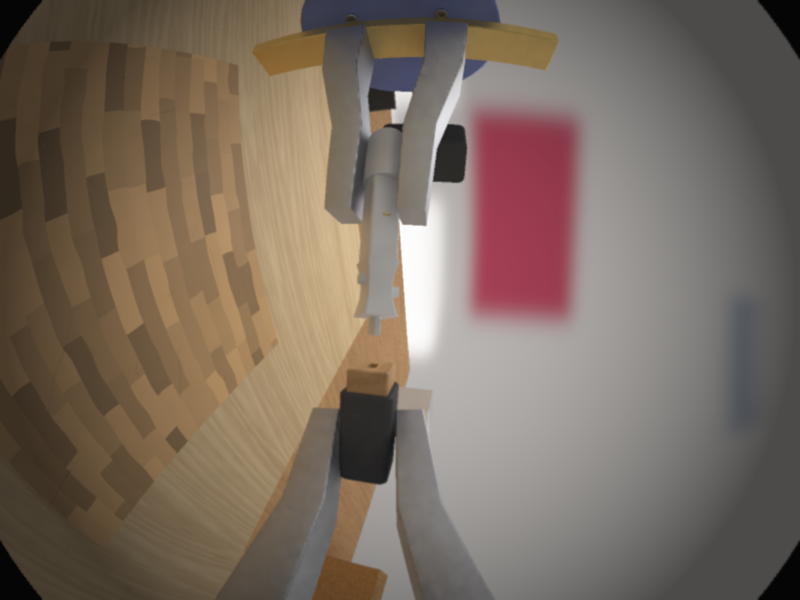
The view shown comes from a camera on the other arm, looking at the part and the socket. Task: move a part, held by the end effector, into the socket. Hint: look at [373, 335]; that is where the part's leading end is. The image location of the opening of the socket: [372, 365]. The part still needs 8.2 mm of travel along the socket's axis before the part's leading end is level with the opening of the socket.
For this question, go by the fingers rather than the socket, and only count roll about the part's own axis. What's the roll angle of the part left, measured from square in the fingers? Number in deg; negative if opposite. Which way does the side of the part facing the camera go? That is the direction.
-30

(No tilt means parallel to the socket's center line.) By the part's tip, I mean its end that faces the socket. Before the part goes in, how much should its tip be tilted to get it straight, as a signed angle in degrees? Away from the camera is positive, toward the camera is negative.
+9°

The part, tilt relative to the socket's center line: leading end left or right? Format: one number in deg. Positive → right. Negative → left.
1

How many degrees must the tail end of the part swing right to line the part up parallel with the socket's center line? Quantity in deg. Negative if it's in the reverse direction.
1

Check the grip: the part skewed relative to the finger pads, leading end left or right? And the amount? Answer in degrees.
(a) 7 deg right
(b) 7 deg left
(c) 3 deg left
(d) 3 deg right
d

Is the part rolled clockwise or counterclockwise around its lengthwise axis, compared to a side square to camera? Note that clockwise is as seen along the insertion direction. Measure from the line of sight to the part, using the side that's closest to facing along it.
Counterclockwise

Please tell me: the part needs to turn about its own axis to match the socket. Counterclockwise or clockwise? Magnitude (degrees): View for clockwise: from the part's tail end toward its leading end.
30 deg clockwise

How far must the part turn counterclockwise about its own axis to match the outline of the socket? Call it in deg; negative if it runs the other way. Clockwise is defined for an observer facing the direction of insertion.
-30
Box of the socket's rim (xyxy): [366, 363, 378, 368]
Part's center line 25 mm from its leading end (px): [378, 242]
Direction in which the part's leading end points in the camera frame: [-0.03, 0.98, -0.18]
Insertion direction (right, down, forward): [-0.07, 1.00, -0.02]
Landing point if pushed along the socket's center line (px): [371, 366]
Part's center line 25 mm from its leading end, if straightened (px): [380, 238]
